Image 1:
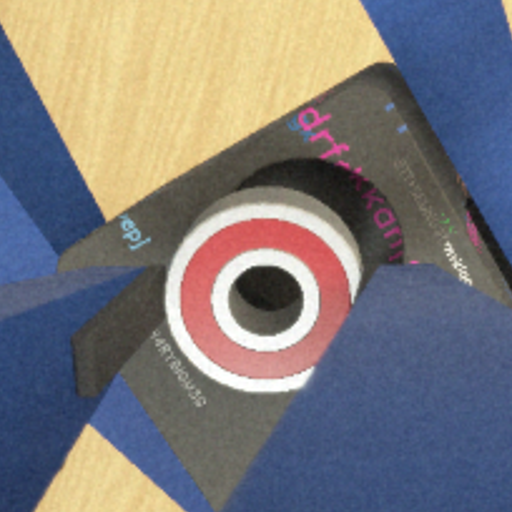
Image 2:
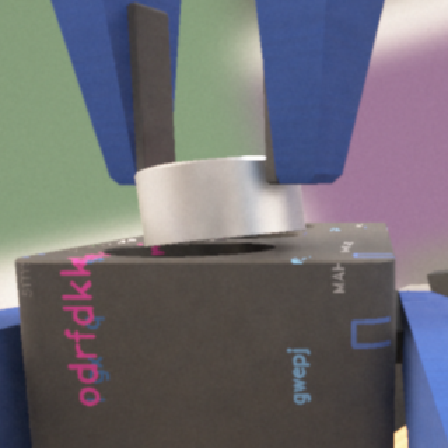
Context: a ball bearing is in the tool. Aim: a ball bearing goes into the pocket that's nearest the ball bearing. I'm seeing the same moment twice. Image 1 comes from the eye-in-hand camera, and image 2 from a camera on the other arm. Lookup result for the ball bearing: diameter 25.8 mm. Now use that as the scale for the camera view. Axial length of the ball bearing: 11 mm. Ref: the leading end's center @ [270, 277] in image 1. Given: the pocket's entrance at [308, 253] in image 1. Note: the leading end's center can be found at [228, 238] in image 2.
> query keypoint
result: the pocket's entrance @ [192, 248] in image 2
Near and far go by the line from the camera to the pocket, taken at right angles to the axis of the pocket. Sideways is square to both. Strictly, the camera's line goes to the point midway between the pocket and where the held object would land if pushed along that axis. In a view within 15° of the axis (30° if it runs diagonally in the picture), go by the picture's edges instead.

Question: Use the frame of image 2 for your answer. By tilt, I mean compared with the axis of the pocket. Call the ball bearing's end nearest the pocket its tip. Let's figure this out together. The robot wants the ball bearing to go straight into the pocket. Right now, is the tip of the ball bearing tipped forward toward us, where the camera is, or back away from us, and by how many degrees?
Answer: Forward toward us, 5 degrees.
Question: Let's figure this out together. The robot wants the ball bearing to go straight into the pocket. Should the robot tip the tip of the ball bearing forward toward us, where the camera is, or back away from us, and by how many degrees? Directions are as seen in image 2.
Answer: Back away from us, 5 degrees.
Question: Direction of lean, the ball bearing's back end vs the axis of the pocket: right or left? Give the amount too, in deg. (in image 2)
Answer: Left, 5°
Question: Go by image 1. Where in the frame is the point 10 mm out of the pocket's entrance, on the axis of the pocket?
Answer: [297, 272]
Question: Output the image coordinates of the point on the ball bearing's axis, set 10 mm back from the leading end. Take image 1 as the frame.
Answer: [266, 297]
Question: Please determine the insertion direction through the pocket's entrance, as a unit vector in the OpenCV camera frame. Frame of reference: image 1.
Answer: [0.00, -0.26, 0.97]
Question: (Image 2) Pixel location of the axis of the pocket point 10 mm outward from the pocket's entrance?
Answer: [189, 187]
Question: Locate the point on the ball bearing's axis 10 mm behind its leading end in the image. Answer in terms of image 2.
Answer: [220, 177]
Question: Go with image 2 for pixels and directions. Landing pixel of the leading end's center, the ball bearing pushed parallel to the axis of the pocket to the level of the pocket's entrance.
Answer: [228, 248]
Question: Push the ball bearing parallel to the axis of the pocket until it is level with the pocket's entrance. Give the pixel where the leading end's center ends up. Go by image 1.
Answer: [272, 274]
